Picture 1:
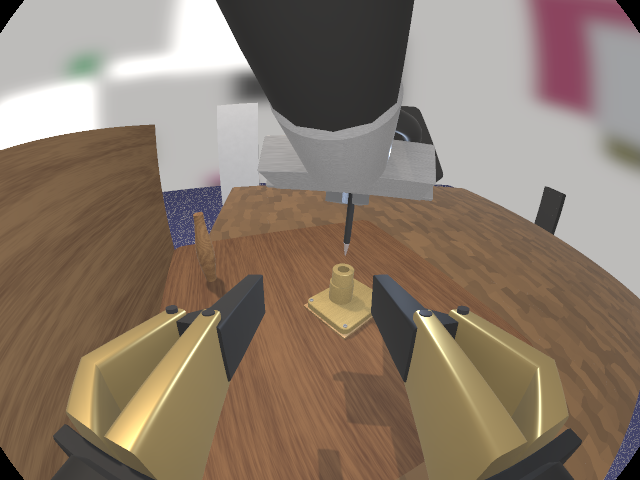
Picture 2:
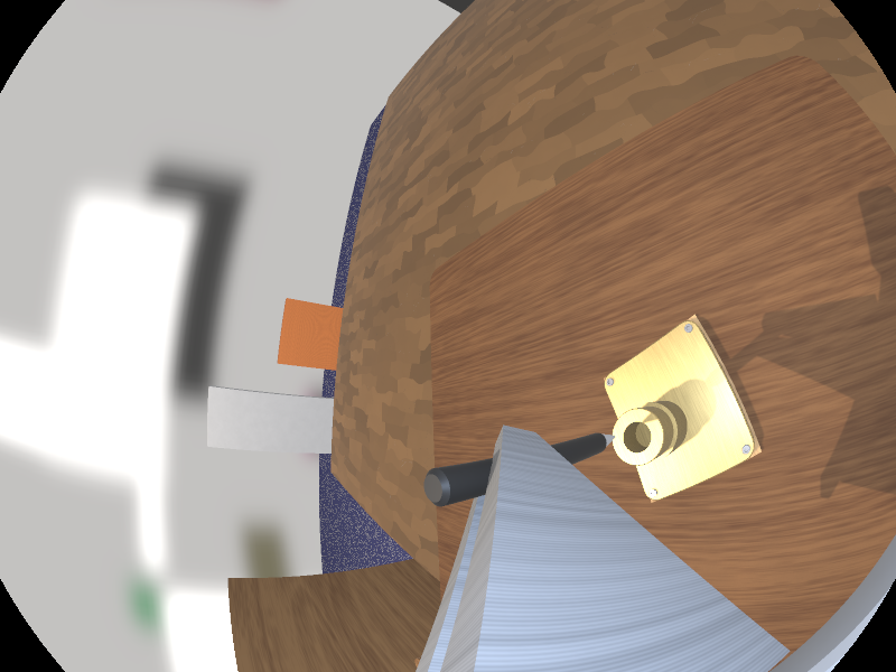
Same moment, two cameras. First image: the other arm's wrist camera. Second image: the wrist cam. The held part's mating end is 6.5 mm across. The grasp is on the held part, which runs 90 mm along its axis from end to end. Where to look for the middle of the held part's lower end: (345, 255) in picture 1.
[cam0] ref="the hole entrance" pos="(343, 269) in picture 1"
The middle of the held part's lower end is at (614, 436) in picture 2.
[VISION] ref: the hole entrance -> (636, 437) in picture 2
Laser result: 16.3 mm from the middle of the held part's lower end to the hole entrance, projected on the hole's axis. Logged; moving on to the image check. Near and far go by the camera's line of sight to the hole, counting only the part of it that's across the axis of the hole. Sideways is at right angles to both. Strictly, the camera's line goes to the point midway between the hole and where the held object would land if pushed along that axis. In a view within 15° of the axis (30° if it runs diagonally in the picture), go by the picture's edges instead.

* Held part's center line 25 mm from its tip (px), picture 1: (347, 236)
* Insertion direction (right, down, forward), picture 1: [-0.04, 0.89, 0.45]
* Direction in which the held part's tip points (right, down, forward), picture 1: [-0.05, 0.85, 0.52]
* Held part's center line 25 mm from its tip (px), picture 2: (589, 446)
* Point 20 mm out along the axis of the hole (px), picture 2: (619, 443)
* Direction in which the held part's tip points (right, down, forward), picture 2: [0.76, 0.14, 0.63]
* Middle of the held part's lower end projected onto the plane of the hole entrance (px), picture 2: (628, 432)
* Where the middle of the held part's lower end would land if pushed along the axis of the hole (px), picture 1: (343, 267)

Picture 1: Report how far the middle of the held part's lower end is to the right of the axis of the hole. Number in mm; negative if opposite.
0.2

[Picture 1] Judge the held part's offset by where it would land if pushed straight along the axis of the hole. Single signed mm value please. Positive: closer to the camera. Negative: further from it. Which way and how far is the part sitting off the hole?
-4.6

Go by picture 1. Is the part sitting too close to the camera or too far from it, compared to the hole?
Too far

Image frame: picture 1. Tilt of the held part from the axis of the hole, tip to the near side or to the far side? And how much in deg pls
4° to the far side

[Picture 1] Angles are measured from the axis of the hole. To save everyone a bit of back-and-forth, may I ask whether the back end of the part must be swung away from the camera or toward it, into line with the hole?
Away

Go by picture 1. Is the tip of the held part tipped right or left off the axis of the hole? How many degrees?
1° left

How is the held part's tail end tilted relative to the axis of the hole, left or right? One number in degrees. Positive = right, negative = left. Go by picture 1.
1

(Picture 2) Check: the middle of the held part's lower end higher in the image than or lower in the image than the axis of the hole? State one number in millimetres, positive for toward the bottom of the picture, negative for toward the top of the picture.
-3.2
